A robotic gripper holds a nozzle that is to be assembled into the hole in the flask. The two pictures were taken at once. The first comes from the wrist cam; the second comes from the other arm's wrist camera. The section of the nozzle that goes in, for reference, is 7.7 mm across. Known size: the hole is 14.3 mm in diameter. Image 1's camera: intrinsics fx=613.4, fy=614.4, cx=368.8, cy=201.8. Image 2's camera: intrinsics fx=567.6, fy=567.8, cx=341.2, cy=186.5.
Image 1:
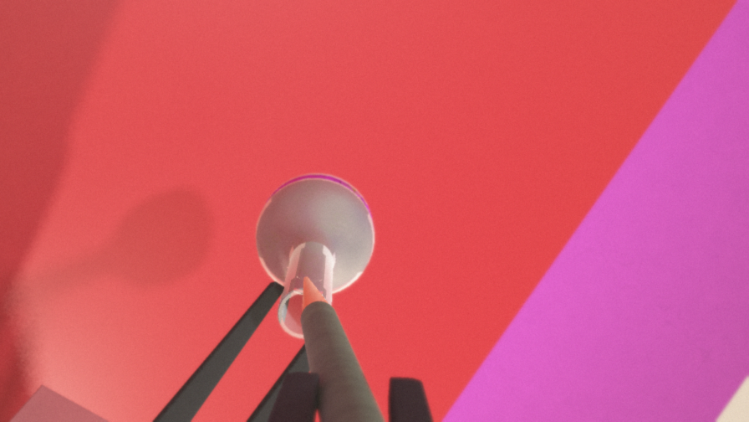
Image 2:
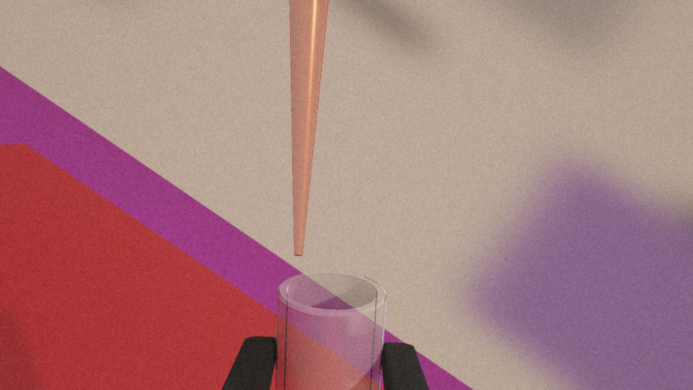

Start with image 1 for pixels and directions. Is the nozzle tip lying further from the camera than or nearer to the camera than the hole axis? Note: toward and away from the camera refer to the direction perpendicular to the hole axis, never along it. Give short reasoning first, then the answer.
Image 1: tip at (306, 279), hole at (304, 314)
Image 2: tip at (298, 255), hole at (332, 289)
Let g be the gap along the axis, d the offset away from image 1's camera, and s the offset to the right in image 1
s ≈ -1.0 mm
In image 1 it looks -10.7 mm out along the axis: 0.39 g + 0.92 d + 0.01 s = -10.7
In image 2 it looks 5.7 mm out along the axis: 0.92 g - 0.36 d + 0.17 s = 5.7
Solving: g = 1.6 mm, d = -12.3 mm
Answer: Nearer
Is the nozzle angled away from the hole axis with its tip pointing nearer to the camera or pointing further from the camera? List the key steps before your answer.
Tip at (306, 279)
50 mm back along its center line: (318, 316)
If it were straight, that would be at (294, 352)
The difference has a component of 37.0 px nearer to the camera
At about 4.0 px/mm, that's 37.0 / 4.0 = 9.2 mm
Its back end leans asin(9.2 / 50) = 11° that way, so its tip points further from the camera
Answer: Further
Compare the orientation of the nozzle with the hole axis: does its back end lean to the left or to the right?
Right
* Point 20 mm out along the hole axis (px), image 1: (300, 341)
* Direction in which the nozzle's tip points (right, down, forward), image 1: [-0.16, -0.05, 0.99]
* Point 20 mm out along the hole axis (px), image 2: (338, 164)
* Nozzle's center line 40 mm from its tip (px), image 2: (308, 25)
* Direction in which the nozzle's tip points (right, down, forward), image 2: [-0.04, 1.00, 0.02]
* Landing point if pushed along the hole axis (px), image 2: (298, 263)
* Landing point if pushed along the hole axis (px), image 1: (306, 277)
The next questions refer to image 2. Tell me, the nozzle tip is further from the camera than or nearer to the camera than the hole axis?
Further
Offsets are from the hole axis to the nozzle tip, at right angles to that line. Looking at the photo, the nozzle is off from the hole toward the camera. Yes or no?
No
